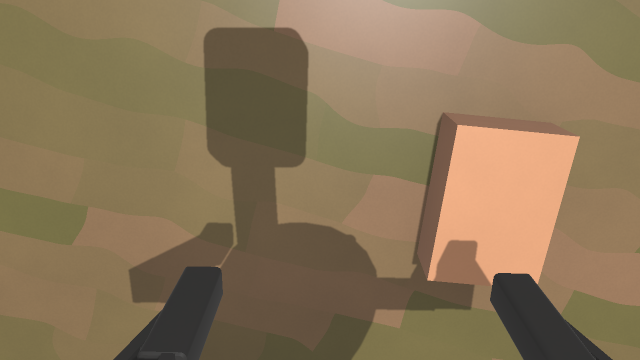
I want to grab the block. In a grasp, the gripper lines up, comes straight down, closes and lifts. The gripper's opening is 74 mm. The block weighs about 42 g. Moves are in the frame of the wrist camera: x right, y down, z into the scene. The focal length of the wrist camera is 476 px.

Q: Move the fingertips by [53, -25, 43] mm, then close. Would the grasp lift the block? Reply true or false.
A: true
